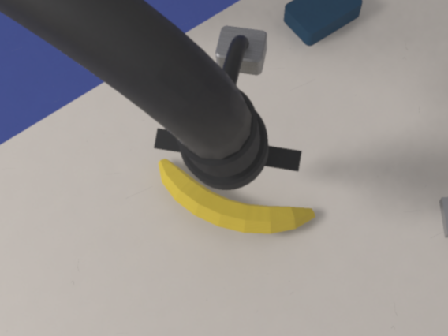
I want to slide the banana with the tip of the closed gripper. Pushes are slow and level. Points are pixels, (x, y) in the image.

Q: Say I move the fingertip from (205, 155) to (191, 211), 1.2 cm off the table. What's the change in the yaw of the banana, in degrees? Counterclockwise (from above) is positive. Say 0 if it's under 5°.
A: 27
